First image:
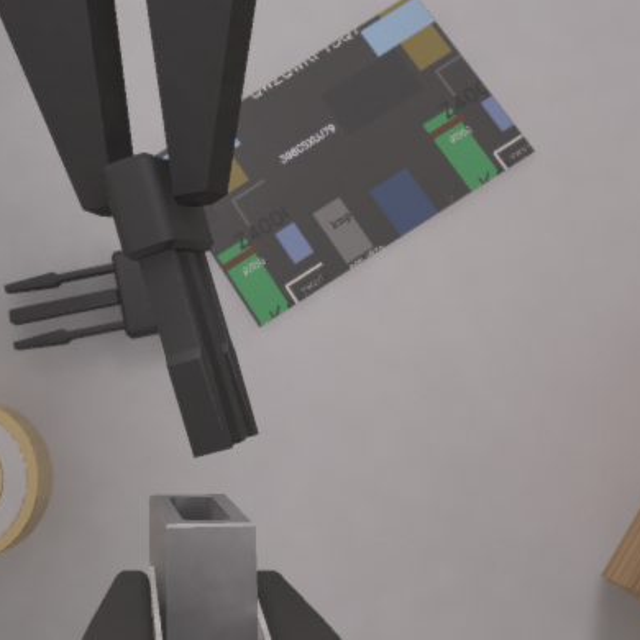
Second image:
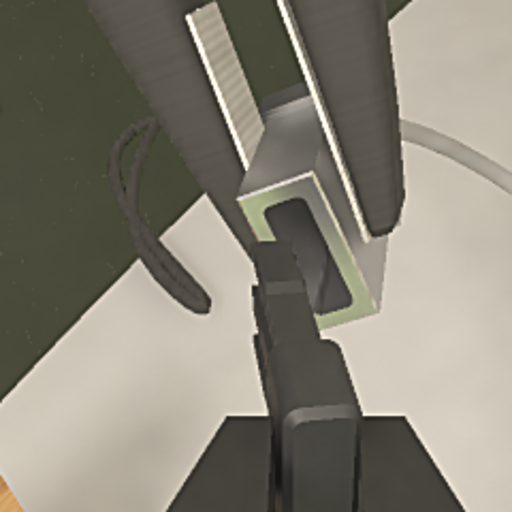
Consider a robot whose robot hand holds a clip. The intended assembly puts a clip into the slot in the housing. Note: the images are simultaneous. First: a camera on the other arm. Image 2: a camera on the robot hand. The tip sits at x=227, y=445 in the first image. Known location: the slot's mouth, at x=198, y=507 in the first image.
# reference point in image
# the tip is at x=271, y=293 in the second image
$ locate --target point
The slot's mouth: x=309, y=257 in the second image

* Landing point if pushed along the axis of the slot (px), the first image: x=229, y=508
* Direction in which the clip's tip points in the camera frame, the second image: [-0.16, -0.64, 0.75]
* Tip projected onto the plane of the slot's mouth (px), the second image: x=280, y=262
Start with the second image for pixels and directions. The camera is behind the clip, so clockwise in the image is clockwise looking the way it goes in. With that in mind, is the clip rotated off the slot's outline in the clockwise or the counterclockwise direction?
It's rotated off in the clockwise direction.
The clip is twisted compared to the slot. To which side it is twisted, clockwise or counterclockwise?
Clockwise
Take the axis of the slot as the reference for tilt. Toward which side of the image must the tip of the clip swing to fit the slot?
Right
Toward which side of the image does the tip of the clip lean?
Left
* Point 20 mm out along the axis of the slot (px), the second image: x=292, y=331
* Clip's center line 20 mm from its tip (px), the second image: x=291, y=371
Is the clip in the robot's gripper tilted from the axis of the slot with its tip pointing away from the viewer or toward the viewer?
Away
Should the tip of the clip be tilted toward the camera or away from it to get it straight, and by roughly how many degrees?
Toward the camera, 5°
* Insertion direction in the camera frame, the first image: [0.01, 0.99, -0.15]
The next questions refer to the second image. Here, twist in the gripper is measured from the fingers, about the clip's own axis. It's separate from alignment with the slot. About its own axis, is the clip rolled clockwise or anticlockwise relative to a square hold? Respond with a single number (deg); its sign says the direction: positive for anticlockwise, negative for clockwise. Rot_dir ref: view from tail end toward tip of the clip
-1
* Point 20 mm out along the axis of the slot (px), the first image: x=195, y=370
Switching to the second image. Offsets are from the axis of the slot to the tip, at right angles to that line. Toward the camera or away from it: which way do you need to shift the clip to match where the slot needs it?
Toward
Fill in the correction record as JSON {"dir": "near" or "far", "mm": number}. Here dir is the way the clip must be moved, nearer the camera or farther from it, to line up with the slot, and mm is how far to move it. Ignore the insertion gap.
{"dir": "near", "mm": 2.0}
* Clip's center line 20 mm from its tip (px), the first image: x=190, y=315
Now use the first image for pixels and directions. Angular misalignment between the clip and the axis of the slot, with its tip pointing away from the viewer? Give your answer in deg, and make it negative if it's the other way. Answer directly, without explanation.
-3
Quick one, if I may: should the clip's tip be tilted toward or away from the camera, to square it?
Away
